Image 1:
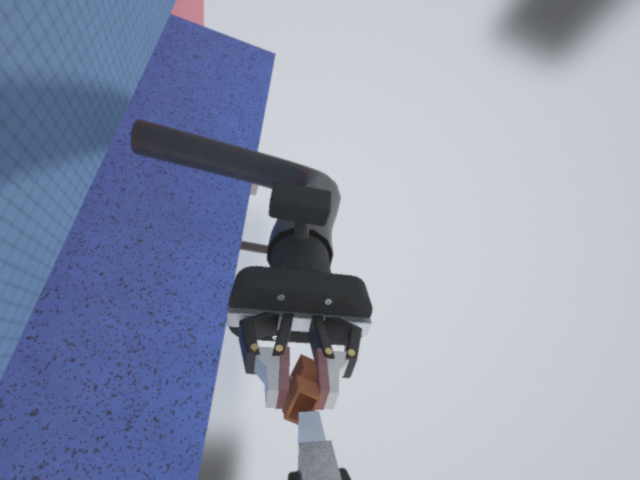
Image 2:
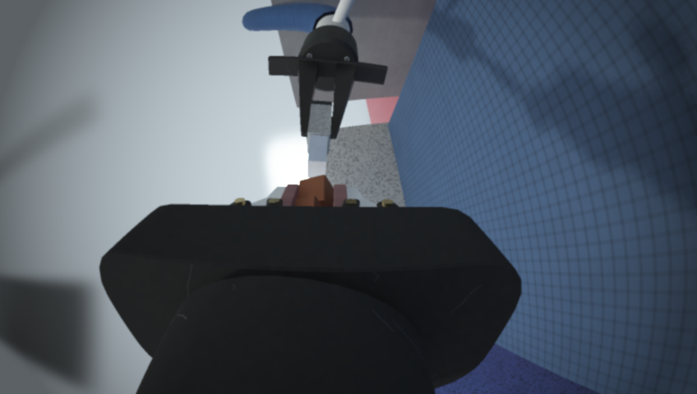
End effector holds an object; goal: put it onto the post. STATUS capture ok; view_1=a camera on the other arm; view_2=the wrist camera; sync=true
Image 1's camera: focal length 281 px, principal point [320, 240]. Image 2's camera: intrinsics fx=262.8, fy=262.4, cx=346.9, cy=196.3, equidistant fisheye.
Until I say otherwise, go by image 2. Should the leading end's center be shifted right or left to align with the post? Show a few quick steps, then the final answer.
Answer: Leading end at [318, 187], post at [316, 170]
Gap along the axis ≈ 12.5 mm
Pushed straight on, it lands at [319, 169]
Its miss has a component of 3.1 px right
Scale that way ≈ 1.81 px/mm
Offset = 3.1 / 1.81 = 1.7 mm
=> Left
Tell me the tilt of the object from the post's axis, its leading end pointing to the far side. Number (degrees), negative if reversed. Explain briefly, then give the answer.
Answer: Leading end at [318, 187]
10 mm back along its center line: [317, 203]
If it were straight, that would be at [317, 202]
The difference has a component of 0.5 px to the far side
At about 1.16 px/mm, that's 0.5 / 1.16 = 0.4 mm
Its tail end leans asin(0.4 / 10) = 2° that way, so its leading end points to the near side
=> -2
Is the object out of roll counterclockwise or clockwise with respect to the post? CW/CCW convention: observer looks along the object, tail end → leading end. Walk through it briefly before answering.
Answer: Across its leading end, its midline runs from [306, 189] to [331, 184]
Matched to the post, that would run from [304, 186] to [332, 187]
So it's rolled about 25° counterclockwise
=> Counterclockwise
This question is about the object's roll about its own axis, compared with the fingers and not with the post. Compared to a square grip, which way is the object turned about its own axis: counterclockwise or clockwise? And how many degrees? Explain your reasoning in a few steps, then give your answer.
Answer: Across its leading end, its midline runs from [306, 189] to [331, 184]
Square in the fingers, that would run from [304, 187] to [332, 187]
So it's rolled about 21° counterclockwise
=> Counterclockwise, 21°
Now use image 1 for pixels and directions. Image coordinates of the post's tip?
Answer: [308, 425]
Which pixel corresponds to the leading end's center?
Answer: [302, 408]
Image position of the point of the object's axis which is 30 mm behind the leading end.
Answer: [298, 381]
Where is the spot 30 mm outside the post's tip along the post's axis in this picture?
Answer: [302, 390]
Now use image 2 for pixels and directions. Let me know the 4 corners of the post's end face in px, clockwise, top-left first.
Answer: [307, 160], [326, 161], [324, 178], [307, 177]
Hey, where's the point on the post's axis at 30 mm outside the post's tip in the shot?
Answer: [313, 215]
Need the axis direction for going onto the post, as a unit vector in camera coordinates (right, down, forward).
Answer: [-0.03, -0.80, 0.60]
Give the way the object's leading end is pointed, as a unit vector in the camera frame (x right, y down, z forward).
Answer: [-0.02, -0.82, 0.57]
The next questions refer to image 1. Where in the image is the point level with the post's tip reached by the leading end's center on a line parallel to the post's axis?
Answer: [305, 424]
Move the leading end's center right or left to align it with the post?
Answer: Right
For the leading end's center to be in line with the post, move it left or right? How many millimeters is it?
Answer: Right, 1.6 mm
